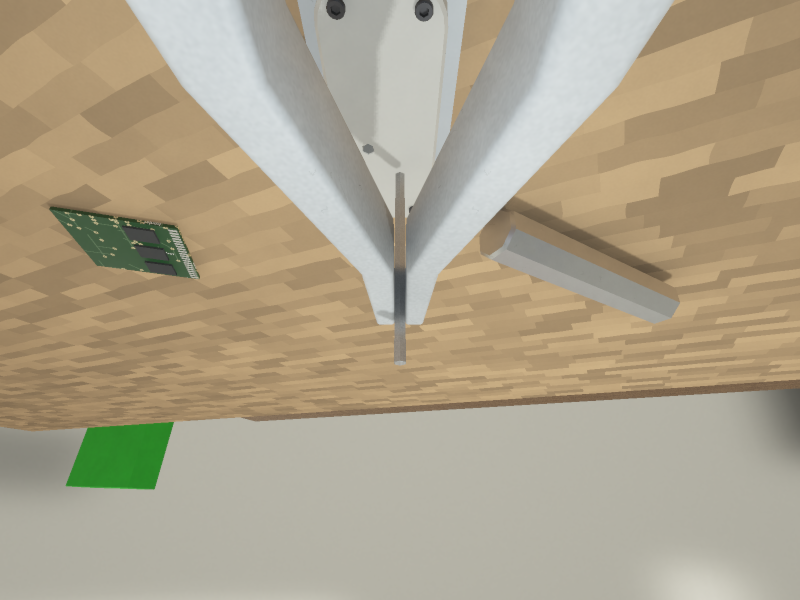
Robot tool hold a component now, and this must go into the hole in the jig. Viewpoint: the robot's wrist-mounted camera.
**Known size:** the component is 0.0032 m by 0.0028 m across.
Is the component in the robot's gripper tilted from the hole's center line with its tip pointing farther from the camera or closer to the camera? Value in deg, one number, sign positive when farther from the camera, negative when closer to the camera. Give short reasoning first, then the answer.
Tip at (400, 175)
50 mm back along its center line: (400, 325)
If it were straight, that would be at (392, 325)
The difference has a component of 0.4 px closer to the camera
At about 1.65 px/mm, that's 0.4 / 1.65 = 0.2 mm
Its back end leans asin(0.2 / 50) = 0° that way
Answer: 0

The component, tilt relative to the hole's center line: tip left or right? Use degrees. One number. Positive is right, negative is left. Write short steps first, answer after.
Tip at (400, 175)
50 mm back along its center line: (400, 325)
If it were straight, that would be at (392, 325)
The difference has a component of 7.5 px right
At about 4.04 px/mm, that's 7.5 / 4.04 = 1.9 mm
Its back end leans asin(1.9 / 50) = 2° that way, so its tip points left
Answer: -2

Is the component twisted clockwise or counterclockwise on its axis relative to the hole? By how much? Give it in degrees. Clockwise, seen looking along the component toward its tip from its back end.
Can't tell exactly from this view: somewhere between 7° clockwise and 21° counterclockwise. I'd look again from closer, or from another side.

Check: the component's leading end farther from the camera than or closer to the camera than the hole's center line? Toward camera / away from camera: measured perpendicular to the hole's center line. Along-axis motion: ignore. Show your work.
Tip at (400, 175), hole at (368, 149)
Gap along the axis ≈ 3.2 mm
Pushed straight in, it lands at (400, 167)
Its miss has a component of 14.8 px farther from the camera
Scale that way ≈ 2.55 px/mm
Offset = 14.8 / 2.55 = 5.8 mm
Answer: Farther

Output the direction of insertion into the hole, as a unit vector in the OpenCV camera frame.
[0.04, -0.89, 0.46]

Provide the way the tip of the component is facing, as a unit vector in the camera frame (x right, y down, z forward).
[0.00, -0.89, 0.46]

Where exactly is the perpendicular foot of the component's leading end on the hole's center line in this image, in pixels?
(367, 157)

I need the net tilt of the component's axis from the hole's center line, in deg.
2°
